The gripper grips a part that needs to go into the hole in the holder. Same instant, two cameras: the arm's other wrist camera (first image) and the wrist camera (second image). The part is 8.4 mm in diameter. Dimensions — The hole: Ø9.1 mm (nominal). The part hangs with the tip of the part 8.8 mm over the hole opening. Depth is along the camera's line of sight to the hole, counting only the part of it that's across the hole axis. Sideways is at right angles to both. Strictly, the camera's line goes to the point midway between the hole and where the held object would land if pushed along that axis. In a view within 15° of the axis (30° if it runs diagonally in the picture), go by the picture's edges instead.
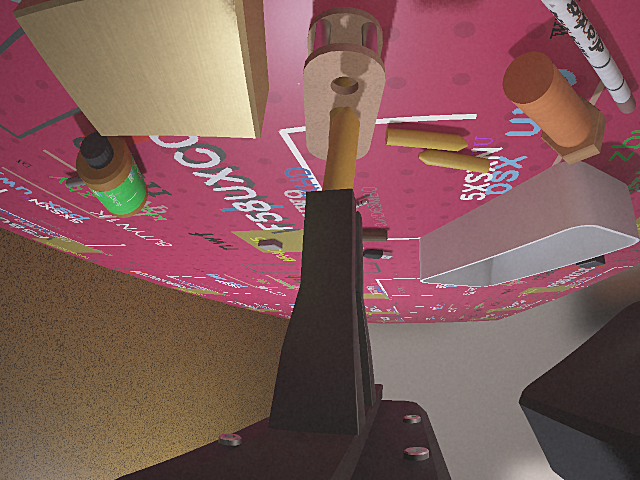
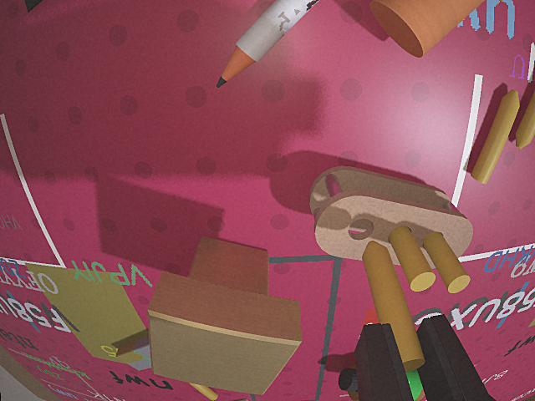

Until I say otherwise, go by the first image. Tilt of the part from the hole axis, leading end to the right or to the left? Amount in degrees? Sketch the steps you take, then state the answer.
Leading end at (347, 109)
20 mm back along its center line: (340, 165)
If it were straight, that would be at (346, 165)
The difference has a component of 5.8 px to the left
At about 3.54 px/mm, that's 5.8 / 3.54 = 1.6 mm
Its rear end leans asin(1.6 / 20) = 5° that way, so its leading end points to the right
=> Right, 5°

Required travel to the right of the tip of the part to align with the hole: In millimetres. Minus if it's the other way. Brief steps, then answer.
Leading end at (347, 109), hole at (344, 86)
Gap along the axis ≈ 8.8 mm
Pushed straight in, it lands at (348, 88)
Its miss has a component of 3.8 px to the right
Scale that way ≈ 3.11 px/mm
Offset = 3.8 / 3.11 = 1.2 mm
=> -1.2

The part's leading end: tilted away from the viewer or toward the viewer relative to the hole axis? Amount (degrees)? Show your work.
Leading end at (347, 109)
20 mm back along its center line: (340, 165)
If it were straight, that would be at (346, 165)
The difference has a component of 0.4 px away from the viewer
At about 1.69 px/mm, that's 0.4 / 1.69 = 0.2 mm
Its rear end leans asin(0.2 / 20) = 1° that way, so its leading end points toward the viewer
=> Toward, 1°

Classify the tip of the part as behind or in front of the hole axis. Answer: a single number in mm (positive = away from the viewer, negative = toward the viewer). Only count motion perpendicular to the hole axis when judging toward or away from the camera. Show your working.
The first image: leading end at (347, 109), hole at (344, 86)
The second image: leading end at (371, 243), hole at (361, 229)
Let g be the gap along the axis, d the offset away from the first image's camera, and s the offset to the right in the first image
s ≈ 1.2 mm
In the first image it looks 7.2 mm out along the axis: 0.75 g + 0.66 d = 7.2
In the second image it looks 1.5 mm across the axis (right is positive): 0.81 d + 0.59 s = 1.5
Solving: g = 8.7 mm, d = 1.0 mm
=> 1.0
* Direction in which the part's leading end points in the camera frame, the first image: [0.12, -0.94, 0.31]
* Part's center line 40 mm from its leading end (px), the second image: (406, 361)
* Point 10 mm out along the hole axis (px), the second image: (368, 248)
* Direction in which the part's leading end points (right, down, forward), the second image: [0.00, -0.56, 0.83]
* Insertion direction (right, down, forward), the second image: [0.00, -0.49, 0.87]
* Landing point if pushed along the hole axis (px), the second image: (364, 227)
